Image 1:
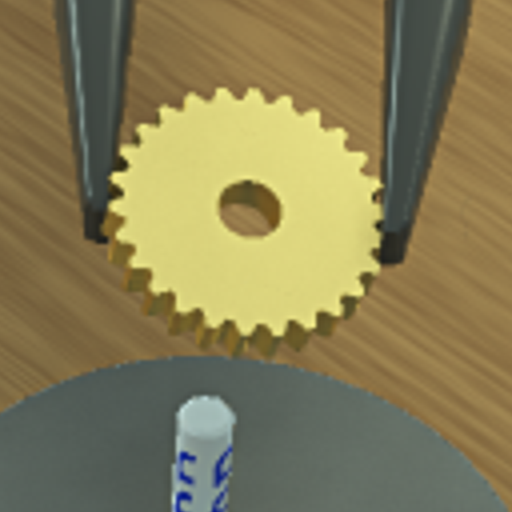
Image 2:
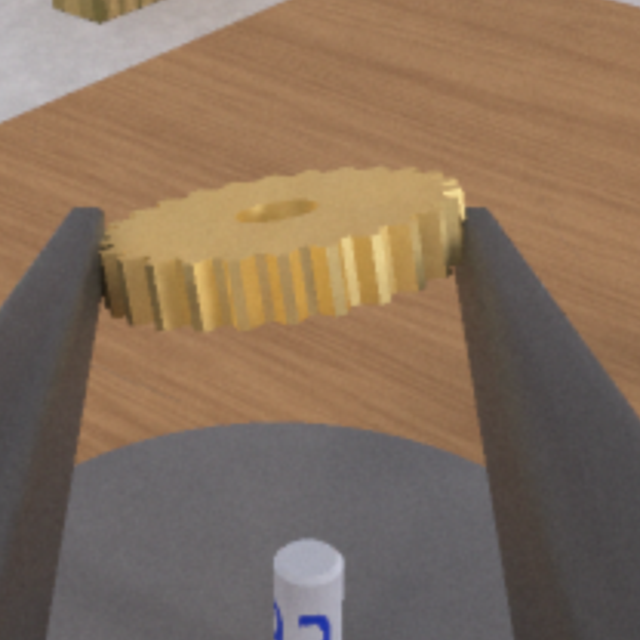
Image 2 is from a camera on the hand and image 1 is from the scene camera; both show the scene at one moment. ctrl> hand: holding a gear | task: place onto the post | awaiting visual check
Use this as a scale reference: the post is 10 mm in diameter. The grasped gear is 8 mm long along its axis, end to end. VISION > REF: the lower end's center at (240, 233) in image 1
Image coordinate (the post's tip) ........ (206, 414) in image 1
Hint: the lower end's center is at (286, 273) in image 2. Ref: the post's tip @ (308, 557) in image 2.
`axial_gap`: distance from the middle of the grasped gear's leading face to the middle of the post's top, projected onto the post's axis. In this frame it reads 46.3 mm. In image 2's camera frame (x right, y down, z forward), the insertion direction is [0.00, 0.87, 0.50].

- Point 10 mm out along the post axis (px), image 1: (209, 376)
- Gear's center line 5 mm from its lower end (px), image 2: (280, 235)
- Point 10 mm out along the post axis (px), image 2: (309, 501)
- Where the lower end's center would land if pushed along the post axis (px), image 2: (285, 556)
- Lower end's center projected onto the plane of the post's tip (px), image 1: (224, 417)

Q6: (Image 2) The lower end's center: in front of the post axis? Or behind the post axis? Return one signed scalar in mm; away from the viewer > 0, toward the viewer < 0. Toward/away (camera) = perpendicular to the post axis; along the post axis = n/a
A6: 0.3

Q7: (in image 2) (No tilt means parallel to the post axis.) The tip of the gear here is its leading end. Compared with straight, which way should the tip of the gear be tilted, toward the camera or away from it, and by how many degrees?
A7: Away from the camera, 15°

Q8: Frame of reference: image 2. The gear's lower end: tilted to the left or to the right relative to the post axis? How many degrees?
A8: Right, 9°

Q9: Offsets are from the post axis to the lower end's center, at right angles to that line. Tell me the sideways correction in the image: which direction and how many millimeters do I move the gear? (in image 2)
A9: Right, 3.3 mm
